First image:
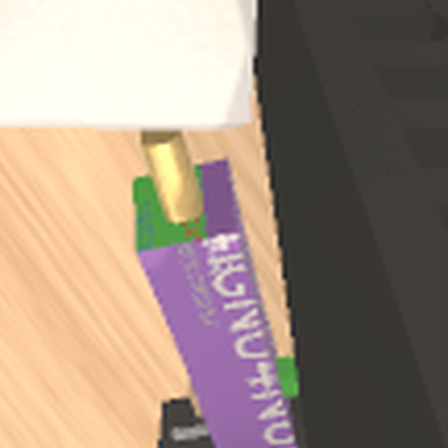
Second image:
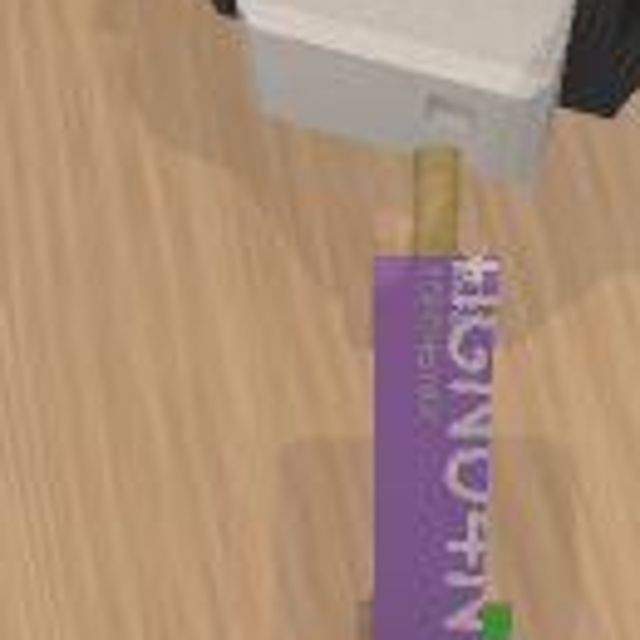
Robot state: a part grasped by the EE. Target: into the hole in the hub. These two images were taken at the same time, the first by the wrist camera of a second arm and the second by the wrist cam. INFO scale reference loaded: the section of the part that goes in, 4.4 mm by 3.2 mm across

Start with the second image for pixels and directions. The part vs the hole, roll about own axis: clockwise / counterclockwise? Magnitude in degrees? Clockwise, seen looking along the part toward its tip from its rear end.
Hard to tell from this view: probably between 20° clockwise and 14° counterclockwise. I'd look again from closer, or from another side.
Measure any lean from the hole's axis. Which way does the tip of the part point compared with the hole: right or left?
Left
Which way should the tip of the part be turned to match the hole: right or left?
Right
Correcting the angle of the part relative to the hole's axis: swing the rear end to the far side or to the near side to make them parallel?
Near side
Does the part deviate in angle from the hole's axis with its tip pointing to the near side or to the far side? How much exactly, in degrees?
5° to the near side
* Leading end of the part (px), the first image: [158, 128]
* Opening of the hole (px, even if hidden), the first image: [159, 93]
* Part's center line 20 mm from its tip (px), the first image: [212, 294]
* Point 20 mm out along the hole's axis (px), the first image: [153, 287]
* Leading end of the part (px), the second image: [437, 154]
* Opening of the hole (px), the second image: [450, 114]
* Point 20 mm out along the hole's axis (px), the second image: [367, 371]
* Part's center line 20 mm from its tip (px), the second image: [431, 434]
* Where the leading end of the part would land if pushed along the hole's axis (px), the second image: [450, 114]
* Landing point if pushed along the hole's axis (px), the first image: [159, 94]
